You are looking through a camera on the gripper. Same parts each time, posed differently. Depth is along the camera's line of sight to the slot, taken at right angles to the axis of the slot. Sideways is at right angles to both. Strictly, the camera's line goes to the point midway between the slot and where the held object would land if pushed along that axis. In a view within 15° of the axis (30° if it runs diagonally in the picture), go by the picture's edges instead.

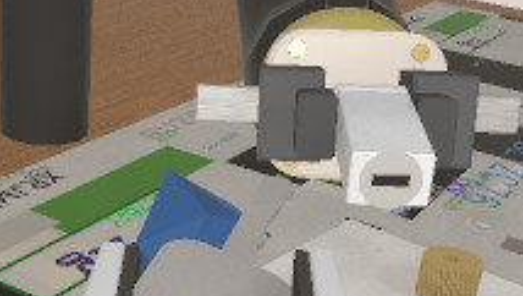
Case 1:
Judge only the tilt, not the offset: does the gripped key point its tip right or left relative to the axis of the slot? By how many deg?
right, 16 deg
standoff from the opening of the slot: 1 mm

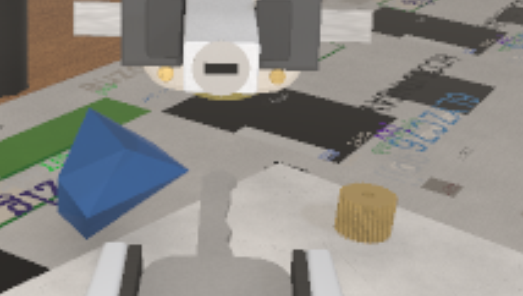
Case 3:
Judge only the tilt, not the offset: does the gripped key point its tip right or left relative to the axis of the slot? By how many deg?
right, 2 deg
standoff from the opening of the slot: 30 mm

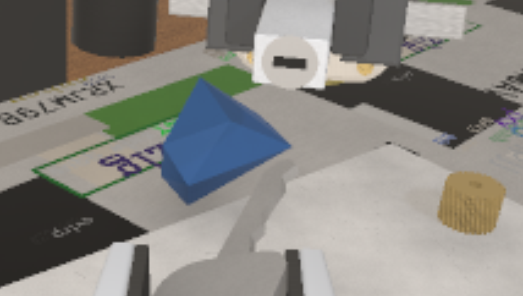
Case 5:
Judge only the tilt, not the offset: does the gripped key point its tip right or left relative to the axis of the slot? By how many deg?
right, 10 deg
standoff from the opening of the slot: 36 mm

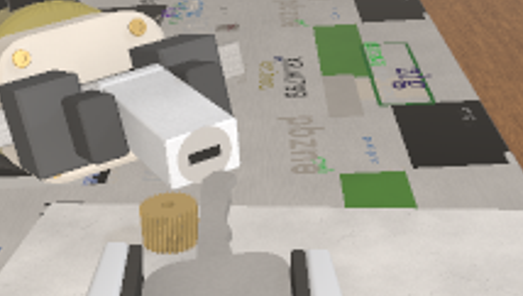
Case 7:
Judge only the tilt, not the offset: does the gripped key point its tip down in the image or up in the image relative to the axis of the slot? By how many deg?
up, 22 deg
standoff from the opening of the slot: 9 mm

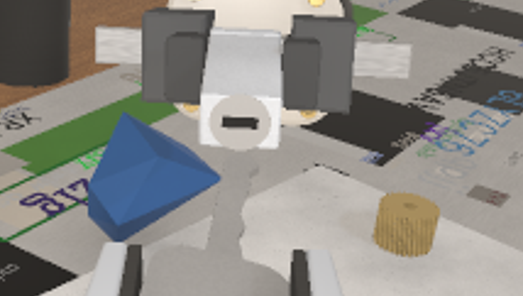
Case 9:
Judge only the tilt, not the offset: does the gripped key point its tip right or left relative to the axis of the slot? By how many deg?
right, 4 deg
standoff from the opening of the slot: 12 mm
